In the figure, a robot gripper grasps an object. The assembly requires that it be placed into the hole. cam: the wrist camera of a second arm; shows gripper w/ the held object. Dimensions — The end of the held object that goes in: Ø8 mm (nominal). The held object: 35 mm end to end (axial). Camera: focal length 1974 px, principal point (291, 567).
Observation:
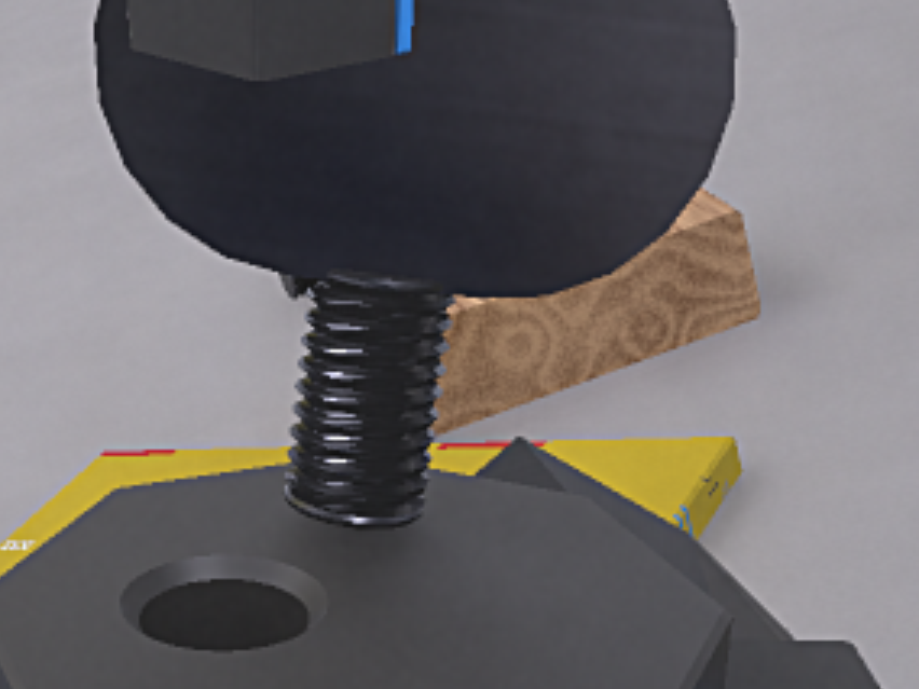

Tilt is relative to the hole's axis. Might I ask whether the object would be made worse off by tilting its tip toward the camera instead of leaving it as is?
Yes
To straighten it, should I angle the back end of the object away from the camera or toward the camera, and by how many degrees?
Toward the camera, 6 degrees
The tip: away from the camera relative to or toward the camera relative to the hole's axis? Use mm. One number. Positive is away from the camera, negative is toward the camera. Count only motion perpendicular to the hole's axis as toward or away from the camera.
9.1
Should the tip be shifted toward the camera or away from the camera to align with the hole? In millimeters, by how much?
9.1 mm toward
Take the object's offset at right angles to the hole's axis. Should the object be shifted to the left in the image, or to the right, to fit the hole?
It should be shifted to the left.
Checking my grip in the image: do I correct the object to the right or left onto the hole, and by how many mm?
Left, 6.8 mm
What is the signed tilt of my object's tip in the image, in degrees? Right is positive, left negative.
-6°
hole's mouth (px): (224, 600)
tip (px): (352, 505)
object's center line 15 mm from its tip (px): (389, 236)
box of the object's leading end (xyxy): [283, 482, 421, 530]
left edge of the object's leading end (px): (283, 498)
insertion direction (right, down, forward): [0.00, 0.89, 0.45]
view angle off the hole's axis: 63°
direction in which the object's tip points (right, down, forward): [-0.12, 0.93, 0.35]
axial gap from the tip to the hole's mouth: 1.2 mm
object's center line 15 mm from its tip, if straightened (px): (358, 241)
